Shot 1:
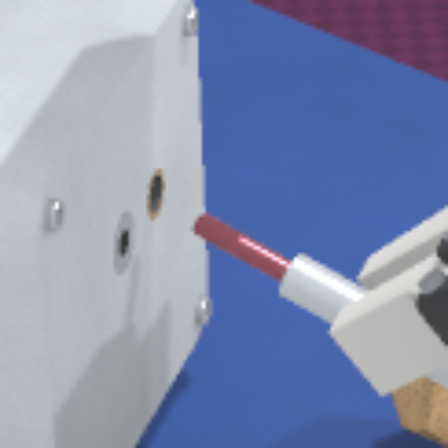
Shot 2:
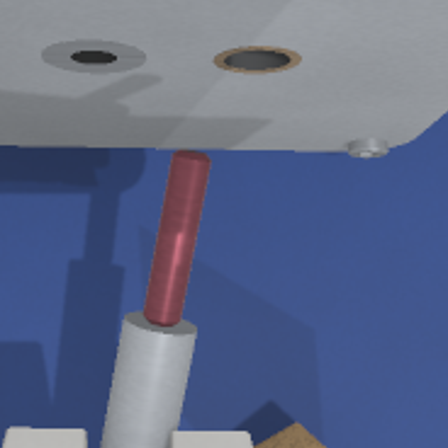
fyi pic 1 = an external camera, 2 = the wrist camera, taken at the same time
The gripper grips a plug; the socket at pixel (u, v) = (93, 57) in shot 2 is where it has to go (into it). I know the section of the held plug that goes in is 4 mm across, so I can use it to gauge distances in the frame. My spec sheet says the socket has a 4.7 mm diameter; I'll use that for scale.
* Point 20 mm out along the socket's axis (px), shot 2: (89, 255)
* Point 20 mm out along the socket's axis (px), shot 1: (240, 260)
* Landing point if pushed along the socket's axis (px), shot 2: (194, 59)
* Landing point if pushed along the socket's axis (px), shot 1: (143, 214)
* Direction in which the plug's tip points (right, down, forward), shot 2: [0.17, -0.96, -0.23]
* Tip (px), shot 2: (193, 151)
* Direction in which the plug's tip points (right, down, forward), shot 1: [-0.87, -0.49, 0.09]
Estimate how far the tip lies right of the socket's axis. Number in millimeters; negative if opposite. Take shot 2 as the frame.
10
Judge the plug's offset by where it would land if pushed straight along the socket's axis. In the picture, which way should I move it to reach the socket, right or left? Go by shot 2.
left
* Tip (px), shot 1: (197, 221)
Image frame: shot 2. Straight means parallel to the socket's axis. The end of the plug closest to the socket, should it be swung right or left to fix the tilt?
It should be swung left.
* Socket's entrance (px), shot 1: (123, 242)
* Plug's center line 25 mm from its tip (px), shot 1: (327, 294)
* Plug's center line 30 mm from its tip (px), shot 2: (140, 429)
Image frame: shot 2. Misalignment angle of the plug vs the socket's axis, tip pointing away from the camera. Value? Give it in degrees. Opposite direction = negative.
-19
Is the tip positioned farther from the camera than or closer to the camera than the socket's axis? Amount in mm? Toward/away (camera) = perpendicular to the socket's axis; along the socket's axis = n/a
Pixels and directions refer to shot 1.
Farther, 9 mm
